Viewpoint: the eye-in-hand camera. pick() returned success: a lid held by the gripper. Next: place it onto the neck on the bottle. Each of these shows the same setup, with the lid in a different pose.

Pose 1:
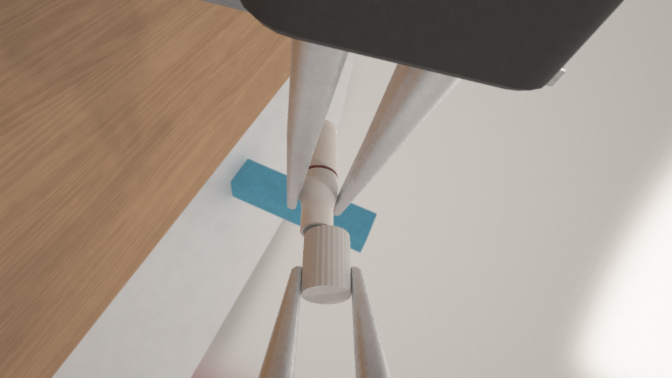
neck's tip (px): (316, 232)

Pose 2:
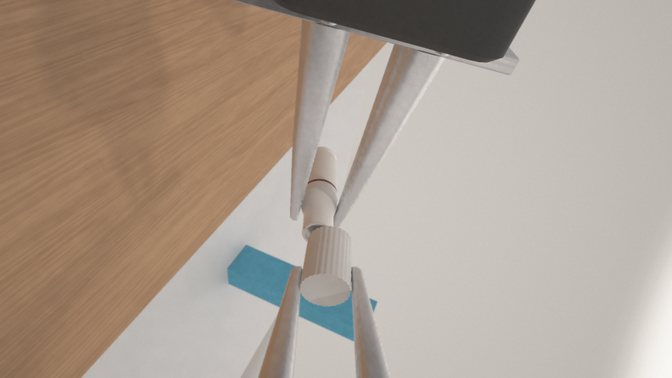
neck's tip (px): (317, 234)

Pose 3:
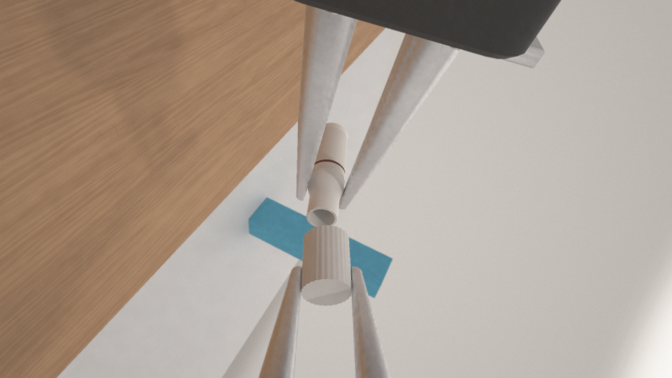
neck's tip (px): (322, 218)

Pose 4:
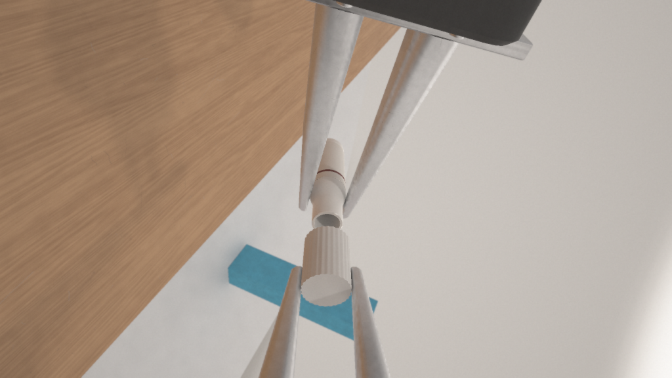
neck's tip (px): (327, 223)

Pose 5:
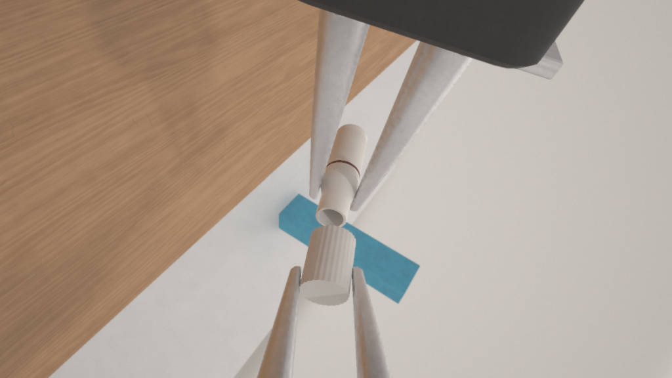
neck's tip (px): (330, 218)

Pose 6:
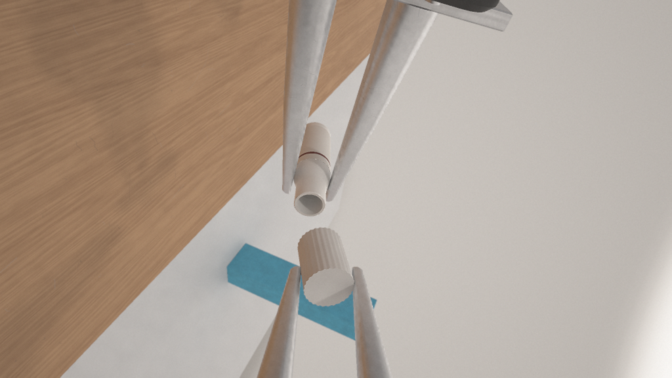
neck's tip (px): (309, 204)

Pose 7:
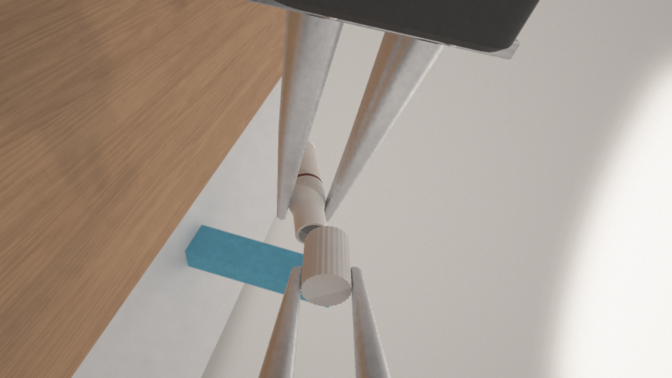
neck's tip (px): (311, 234)

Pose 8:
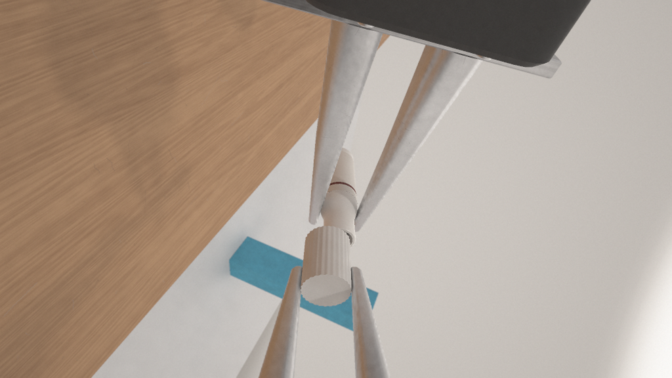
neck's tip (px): (339, 240)
